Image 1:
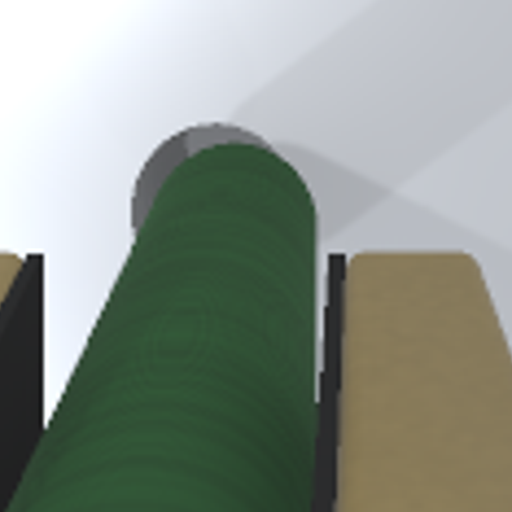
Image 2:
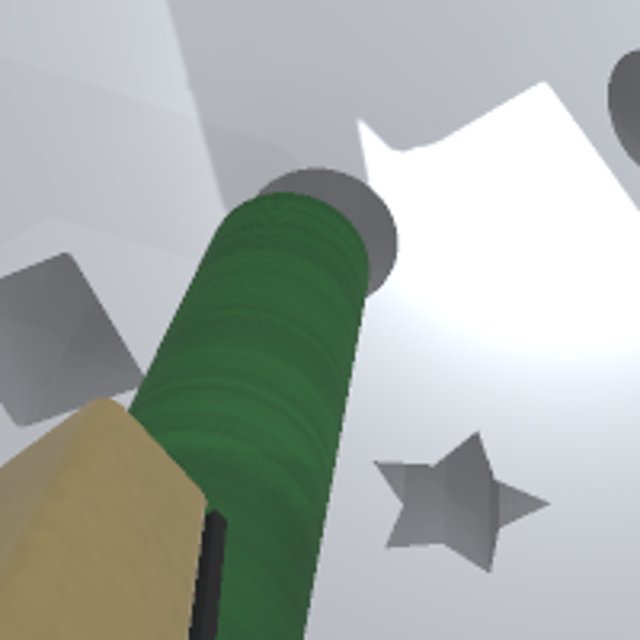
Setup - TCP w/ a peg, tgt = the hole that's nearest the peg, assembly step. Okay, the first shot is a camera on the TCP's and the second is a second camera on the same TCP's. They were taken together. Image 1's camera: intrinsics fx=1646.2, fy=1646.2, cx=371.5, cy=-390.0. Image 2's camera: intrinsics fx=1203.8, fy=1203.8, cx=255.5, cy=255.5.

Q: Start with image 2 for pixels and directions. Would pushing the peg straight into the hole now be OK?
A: Not yet. Tilt the peg's rear end 3° away from the camera, pivoting on its tip. Move the peg 0.17 cm right and 0.13 cm away from the camera. Then slide it straight in.
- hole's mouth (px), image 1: (213, 209)
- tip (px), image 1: (233, 230)
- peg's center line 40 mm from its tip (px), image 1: (190, 418)
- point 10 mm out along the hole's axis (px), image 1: (200, 234)
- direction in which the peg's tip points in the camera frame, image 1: [-0.03, 0.15, 0.99]
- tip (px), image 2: (288, 267)
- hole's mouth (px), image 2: (319, 240)
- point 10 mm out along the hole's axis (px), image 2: (302, 300)
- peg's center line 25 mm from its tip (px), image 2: (227, 453)
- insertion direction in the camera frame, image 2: [0.17, -0.45, 0.88]
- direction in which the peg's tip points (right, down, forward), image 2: [0.16, -0.41, 0.90]
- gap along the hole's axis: 0.83 cm
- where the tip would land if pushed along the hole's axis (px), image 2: (303, 220)
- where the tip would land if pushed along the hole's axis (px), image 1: (242, 210)
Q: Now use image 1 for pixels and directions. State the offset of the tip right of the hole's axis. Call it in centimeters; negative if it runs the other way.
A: 0.22
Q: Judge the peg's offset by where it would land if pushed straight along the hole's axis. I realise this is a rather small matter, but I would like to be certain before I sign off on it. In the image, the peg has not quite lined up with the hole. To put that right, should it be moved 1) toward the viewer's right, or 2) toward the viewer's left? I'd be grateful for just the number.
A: 2
